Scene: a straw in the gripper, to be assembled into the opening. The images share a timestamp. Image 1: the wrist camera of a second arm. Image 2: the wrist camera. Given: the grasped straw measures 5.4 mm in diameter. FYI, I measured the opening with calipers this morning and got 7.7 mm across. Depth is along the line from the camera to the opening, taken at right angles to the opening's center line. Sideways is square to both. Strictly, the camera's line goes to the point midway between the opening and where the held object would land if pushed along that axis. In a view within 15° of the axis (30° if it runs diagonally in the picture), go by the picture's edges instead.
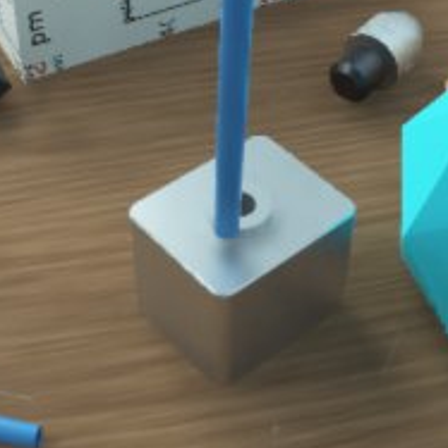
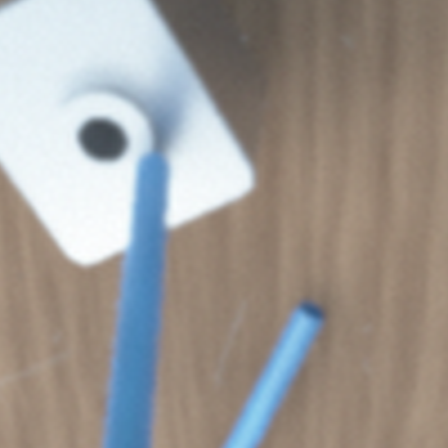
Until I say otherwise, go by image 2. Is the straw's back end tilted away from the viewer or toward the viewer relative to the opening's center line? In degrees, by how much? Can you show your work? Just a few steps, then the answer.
Tip at (153, 169)
50 mm back along its center line: (135, 360)
If it were straight, that would be at (104, 362)
The difference has a component of 9.4 px toward the viewer
At about 6.59 px/mm, that's 9.4 / 6.59 = 1.4 mm
Its back end leans asin(1.4 / 50) = 2° that way, so its tip points away from the viewer
Final answer: 2 degrees toward
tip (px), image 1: (226, 229)
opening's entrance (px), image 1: (238, 204)
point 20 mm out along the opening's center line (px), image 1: (240, 134)
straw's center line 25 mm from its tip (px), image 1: (230, 147)
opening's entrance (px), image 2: (103, 140)
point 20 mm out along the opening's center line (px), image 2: (81, 207)
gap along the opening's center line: 0.4 mm
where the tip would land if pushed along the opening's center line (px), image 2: (153, 167)
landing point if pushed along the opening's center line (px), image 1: (226, 230)

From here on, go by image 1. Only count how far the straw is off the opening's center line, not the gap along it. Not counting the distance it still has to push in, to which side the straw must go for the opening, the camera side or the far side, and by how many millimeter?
To the far side, 7.9 mm.
